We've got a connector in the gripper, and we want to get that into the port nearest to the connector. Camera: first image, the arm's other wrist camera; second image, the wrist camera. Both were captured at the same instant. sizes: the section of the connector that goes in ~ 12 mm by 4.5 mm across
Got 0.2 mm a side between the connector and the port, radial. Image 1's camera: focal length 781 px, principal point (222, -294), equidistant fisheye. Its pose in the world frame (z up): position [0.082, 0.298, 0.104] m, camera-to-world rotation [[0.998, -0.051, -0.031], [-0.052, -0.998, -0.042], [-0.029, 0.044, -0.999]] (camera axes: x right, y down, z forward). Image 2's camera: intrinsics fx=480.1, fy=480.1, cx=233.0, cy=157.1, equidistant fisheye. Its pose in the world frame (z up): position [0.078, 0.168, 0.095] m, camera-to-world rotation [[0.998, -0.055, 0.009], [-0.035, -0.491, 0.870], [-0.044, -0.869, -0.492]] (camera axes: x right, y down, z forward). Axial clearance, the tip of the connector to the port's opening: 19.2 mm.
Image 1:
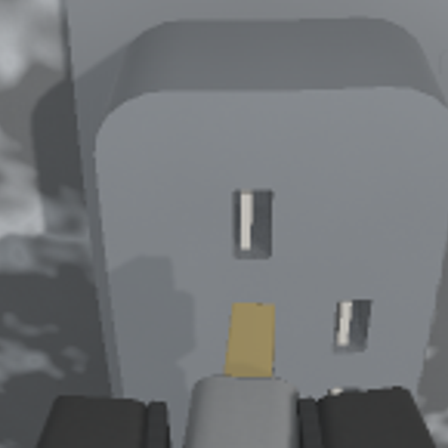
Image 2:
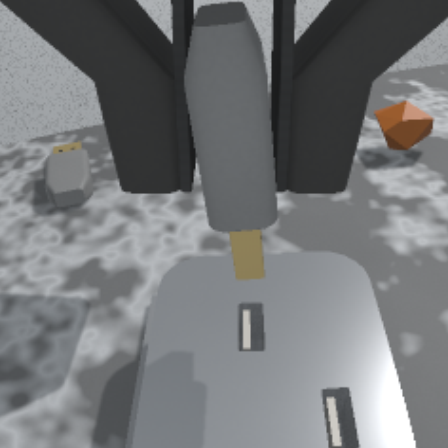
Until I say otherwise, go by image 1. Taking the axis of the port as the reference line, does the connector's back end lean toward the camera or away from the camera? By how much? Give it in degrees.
Away, 2 degrees

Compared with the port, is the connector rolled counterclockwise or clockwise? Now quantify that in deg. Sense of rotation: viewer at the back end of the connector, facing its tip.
0 degrees

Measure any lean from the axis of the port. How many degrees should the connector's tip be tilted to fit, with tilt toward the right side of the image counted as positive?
-4°

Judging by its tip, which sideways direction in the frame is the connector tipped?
Right

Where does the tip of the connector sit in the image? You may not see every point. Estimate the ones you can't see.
(254, 335)

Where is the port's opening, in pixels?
(252, 225)

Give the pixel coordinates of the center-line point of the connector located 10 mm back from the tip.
(247, 404)

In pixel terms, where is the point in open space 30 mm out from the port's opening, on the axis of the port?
(253, 404)

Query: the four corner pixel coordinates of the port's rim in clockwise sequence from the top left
(233, 190), (272, 189), (271, 258), (233, 259)

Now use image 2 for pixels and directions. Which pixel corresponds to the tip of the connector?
(249, 254)

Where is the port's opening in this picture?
(251, 326)

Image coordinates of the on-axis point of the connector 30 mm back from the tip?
(229, 85)

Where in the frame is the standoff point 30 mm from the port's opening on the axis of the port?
(247, 197)

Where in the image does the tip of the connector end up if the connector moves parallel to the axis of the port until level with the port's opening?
(251, 328)

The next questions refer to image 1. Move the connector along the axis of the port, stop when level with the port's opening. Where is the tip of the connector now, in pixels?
(253, 229)
